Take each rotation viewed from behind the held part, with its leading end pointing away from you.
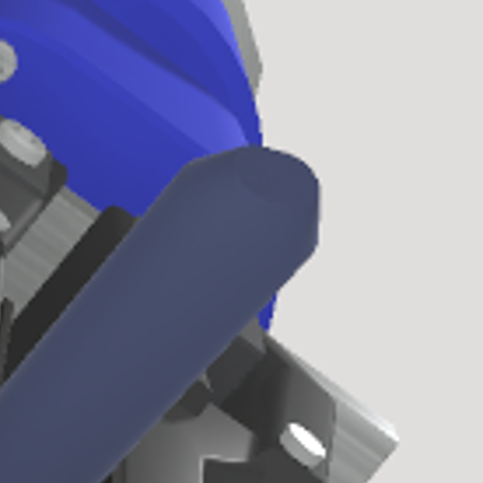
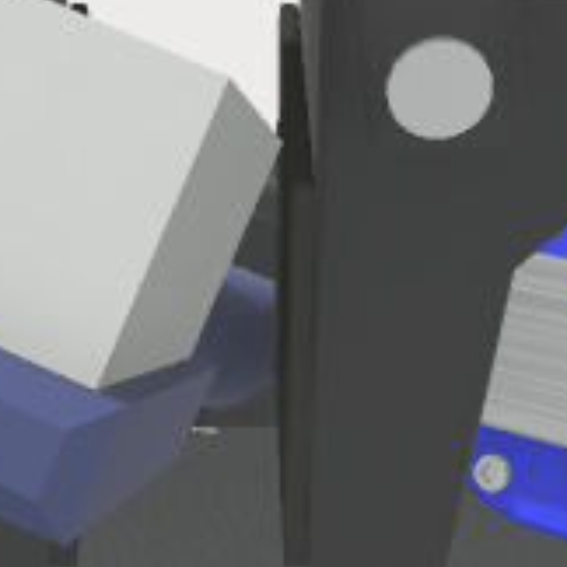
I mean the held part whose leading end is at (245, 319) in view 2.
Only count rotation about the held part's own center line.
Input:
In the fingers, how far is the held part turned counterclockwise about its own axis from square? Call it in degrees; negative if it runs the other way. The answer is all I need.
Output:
-24
